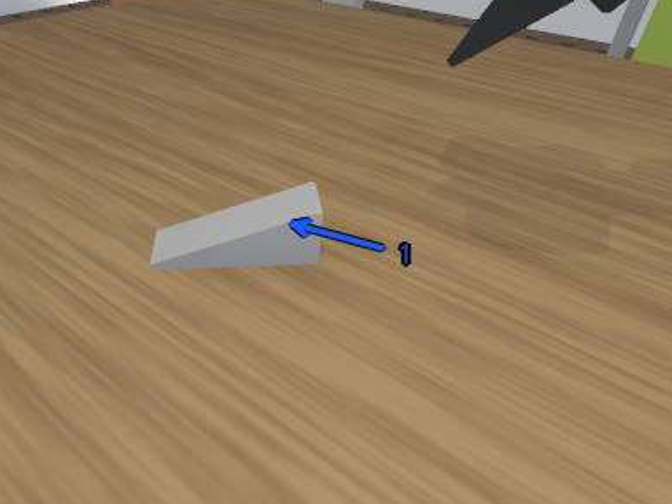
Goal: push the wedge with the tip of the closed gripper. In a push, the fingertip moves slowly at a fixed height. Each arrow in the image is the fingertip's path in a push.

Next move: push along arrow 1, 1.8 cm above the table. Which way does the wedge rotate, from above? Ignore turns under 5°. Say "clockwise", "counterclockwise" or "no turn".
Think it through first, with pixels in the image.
The push goes from (382, 248) to (293, 224).
In the image, it goes mostly left.
The center of mass is at (257, 232). Projected to the push's height, it's at (256, 219).
The push's line passes through the center of mass.
Pushing left, through the center of mass, slides it with almost no turn.
Answer: no turn
